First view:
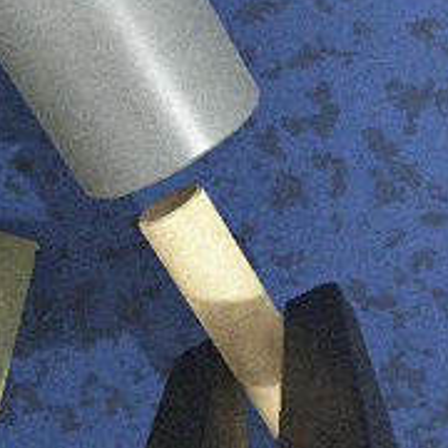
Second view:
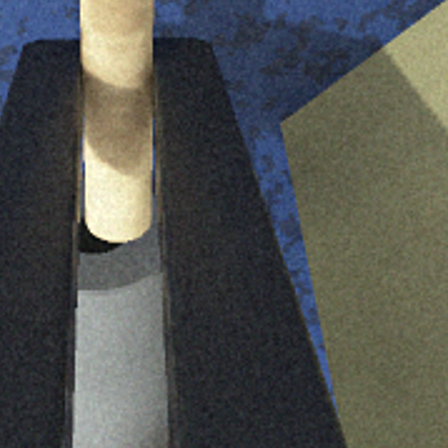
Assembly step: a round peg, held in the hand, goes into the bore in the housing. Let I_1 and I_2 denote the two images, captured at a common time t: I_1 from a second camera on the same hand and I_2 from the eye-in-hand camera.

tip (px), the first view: (168, 203)
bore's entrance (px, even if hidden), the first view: (174, 143)
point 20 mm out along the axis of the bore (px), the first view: (270, 301)
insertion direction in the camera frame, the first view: [-0.48, -0.80, -0.35]
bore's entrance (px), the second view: (94, 230)
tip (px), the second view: (118, 221)
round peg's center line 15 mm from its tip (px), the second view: (117, 114)
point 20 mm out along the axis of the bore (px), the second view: (91, 90)
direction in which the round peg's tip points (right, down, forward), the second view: [0.00, 0.86, 0.51]
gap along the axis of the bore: 4.2 mm
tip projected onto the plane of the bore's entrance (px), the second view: (119, 249)
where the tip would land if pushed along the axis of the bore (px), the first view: (146, 167)
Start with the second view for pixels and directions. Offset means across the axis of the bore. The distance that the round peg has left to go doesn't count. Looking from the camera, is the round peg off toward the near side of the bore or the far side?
Near side
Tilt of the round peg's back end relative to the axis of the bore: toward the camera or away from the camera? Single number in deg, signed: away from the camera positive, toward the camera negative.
0
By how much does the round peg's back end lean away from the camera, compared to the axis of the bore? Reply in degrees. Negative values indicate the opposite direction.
0
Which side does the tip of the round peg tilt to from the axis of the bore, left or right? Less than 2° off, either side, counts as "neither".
neither
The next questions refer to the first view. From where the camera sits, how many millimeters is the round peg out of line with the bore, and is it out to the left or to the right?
3.6 mm, to the left
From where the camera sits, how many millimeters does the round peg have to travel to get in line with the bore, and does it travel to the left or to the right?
3.6 mm, to the right
